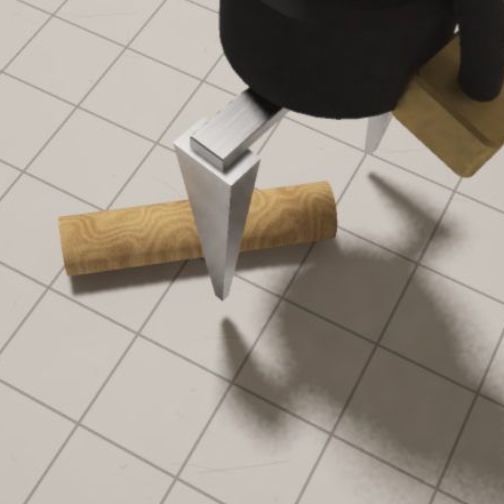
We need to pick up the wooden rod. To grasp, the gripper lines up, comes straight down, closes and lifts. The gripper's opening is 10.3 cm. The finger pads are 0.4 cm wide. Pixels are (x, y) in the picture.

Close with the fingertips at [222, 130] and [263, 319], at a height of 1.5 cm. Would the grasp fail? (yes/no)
no
